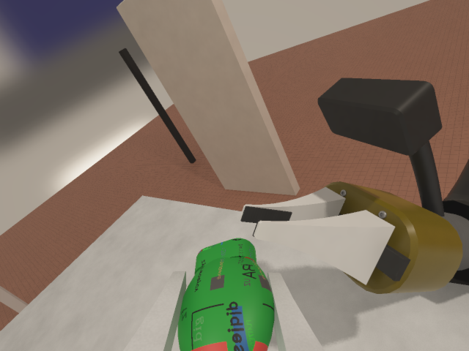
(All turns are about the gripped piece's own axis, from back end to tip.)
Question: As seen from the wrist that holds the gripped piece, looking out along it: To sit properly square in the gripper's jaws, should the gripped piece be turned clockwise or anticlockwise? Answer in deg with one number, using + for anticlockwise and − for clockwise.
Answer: -27
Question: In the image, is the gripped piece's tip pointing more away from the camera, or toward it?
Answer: Away
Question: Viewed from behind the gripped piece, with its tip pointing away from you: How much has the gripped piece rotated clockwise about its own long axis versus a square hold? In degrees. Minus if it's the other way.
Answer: -27
